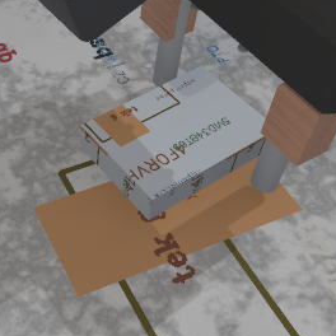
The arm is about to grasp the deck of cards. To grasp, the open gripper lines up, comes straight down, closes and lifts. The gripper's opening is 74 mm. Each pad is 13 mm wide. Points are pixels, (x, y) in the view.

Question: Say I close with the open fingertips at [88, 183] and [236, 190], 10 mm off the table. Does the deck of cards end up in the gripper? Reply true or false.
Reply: false
